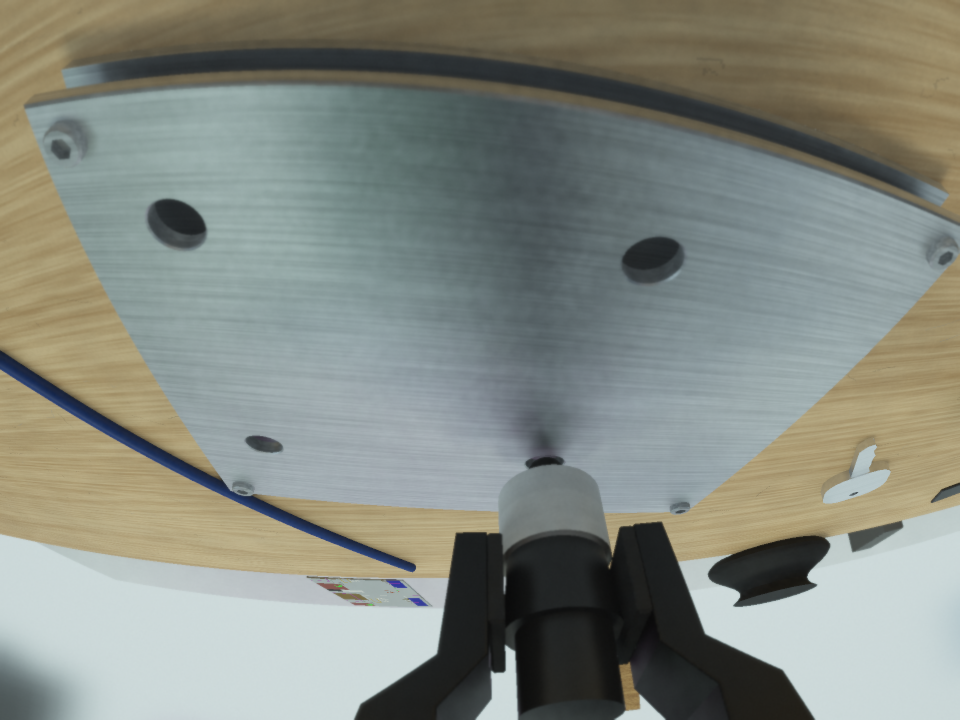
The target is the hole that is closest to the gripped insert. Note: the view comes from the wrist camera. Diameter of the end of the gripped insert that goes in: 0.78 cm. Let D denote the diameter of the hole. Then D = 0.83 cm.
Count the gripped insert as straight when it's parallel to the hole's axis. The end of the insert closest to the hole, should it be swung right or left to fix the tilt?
It should be swung right.
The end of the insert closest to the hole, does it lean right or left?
It leans left.
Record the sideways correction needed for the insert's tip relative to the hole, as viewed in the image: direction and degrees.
Right, 2°
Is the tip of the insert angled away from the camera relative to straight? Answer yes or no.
yes
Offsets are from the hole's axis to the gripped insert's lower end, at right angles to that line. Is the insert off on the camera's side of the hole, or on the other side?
the camera's side
